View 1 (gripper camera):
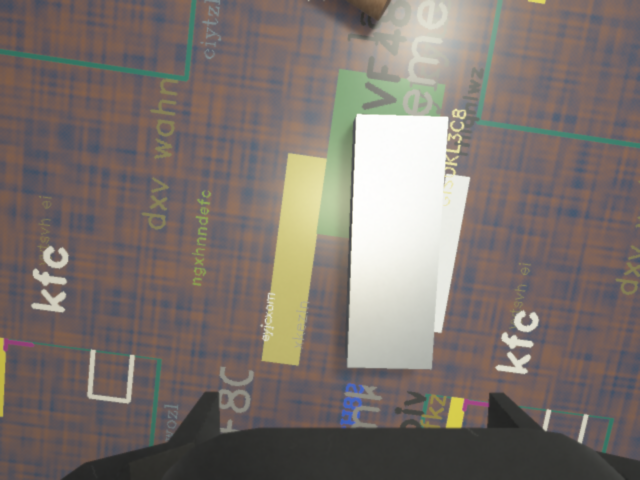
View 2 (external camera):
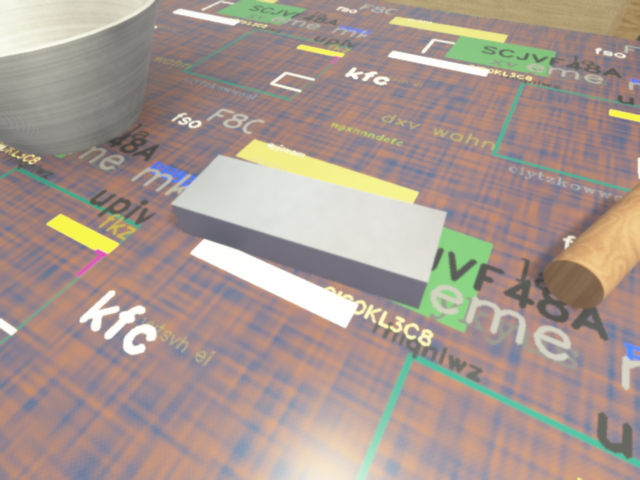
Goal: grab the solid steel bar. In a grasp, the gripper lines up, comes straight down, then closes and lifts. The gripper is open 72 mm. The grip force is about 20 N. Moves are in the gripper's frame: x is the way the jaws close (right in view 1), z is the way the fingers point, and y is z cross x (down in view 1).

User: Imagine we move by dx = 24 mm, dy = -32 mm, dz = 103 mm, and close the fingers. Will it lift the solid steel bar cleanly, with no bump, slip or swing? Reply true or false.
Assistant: true
